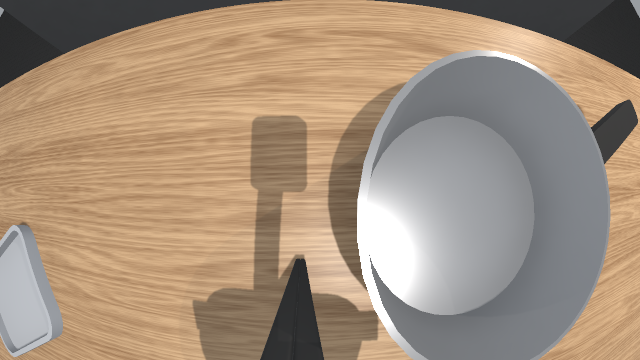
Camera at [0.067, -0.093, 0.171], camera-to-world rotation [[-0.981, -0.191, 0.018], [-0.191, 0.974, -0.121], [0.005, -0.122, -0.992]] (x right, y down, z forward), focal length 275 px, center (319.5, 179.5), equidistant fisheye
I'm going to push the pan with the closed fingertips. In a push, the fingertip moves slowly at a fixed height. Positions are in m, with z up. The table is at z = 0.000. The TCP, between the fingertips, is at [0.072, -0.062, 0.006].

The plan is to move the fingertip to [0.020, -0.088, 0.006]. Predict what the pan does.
It slides along with almost no turn.
